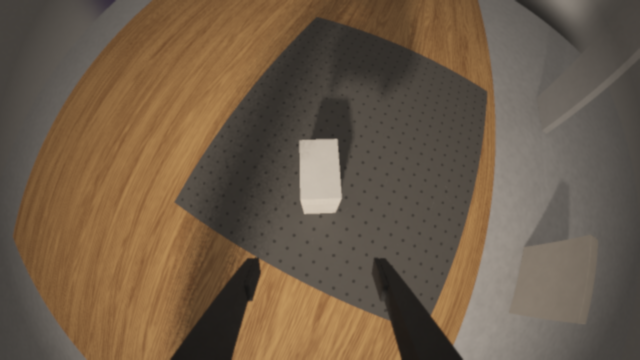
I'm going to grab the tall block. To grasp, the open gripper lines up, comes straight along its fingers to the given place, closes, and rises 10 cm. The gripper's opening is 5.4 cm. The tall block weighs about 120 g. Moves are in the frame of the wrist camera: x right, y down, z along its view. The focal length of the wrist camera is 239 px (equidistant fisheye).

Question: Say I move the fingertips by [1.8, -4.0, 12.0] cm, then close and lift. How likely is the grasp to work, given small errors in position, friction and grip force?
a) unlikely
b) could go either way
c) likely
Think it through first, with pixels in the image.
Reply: Open fingertips: [308, 180] and [365, 181]
Their height above the table: 4.7 cm
Way in: a finger hits the tall block at [307, 195].
Answer: a
